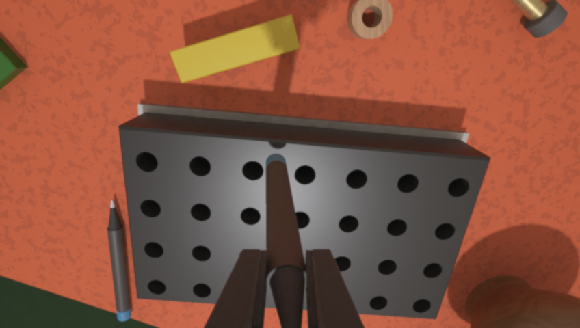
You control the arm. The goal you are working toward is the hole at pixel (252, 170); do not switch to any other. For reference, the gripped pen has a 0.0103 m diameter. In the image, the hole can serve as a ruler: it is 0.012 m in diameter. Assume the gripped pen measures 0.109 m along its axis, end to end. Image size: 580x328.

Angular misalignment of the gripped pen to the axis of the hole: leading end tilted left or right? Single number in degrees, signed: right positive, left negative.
-4
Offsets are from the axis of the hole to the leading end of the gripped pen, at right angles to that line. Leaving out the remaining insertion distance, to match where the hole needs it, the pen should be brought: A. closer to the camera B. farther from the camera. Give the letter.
B
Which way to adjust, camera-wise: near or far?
Far.
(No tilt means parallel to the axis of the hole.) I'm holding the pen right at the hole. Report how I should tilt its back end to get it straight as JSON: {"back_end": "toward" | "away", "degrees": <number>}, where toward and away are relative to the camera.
{"back_end": "away", "degrees": 2}
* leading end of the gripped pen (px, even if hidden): [275, 162]
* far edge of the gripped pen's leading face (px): [274, 170]
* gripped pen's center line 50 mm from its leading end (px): [280, 210]
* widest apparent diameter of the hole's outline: 22 px
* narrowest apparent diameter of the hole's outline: 20 px
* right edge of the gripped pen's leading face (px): [283, 164]
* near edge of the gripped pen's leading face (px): [277, 154]
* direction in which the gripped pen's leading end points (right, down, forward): [-0.07, -0.34, 0.94]
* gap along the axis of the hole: 14.0 mm
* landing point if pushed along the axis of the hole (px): [276, 153]
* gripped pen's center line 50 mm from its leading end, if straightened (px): [269, 212]
